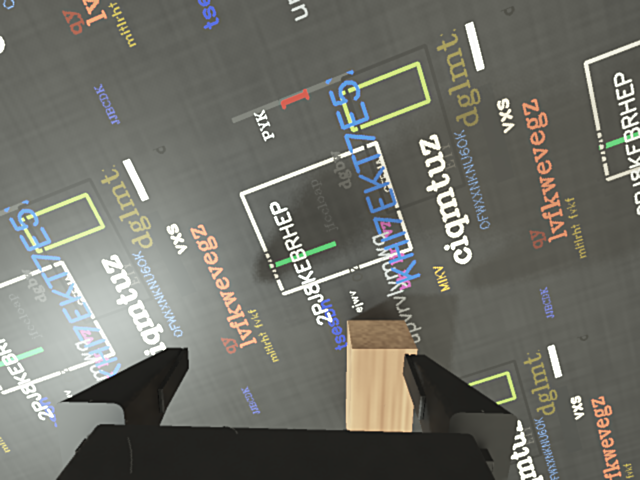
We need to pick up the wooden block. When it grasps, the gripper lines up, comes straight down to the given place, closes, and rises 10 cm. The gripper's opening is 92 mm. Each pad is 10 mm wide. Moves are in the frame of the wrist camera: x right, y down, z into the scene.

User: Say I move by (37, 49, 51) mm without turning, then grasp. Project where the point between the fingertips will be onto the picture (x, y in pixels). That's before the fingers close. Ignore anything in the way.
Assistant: (368, 421)

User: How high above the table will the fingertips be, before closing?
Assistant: 7 mm

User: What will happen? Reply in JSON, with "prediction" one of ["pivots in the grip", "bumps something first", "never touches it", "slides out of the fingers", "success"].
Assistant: {"prediction": "success"}
